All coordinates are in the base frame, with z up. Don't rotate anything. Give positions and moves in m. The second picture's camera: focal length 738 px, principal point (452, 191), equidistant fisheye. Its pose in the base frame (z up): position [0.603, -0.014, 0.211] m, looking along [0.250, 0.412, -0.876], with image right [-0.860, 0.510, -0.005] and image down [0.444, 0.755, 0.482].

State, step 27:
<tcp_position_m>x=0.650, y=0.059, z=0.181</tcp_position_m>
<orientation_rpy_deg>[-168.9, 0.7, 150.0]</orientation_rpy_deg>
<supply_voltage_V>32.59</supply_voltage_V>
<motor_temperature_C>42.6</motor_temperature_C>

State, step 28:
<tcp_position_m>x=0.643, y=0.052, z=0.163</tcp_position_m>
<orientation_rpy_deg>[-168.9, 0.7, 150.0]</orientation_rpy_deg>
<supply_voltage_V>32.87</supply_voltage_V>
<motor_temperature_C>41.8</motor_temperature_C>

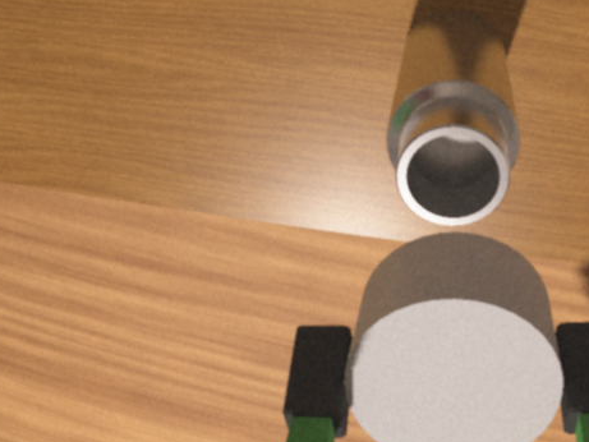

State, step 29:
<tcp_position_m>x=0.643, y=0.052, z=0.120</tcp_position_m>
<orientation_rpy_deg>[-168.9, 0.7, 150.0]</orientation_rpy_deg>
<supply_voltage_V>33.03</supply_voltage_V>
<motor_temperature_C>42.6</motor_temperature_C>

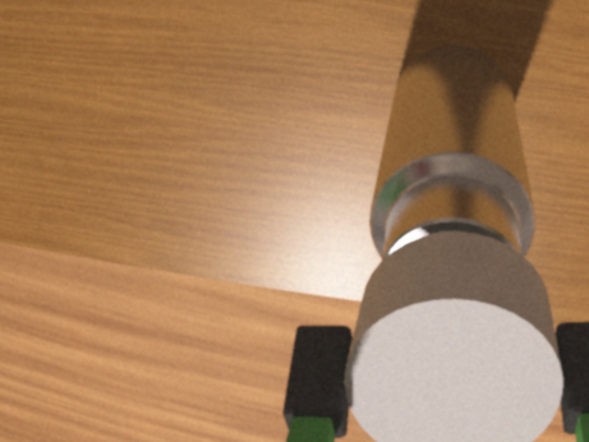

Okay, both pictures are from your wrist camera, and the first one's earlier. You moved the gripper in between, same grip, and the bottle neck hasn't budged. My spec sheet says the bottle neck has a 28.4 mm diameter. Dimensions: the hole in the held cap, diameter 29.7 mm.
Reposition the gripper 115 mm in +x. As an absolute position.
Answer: x=0.758, y=0.052, z=0.120
